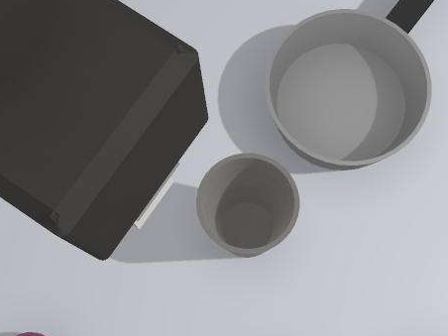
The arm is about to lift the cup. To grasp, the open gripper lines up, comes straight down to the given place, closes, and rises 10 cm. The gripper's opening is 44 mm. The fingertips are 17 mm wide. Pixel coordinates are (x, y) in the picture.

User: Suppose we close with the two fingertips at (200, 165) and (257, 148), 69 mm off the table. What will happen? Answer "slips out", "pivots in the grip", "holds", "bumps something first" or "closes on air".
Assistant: slips out
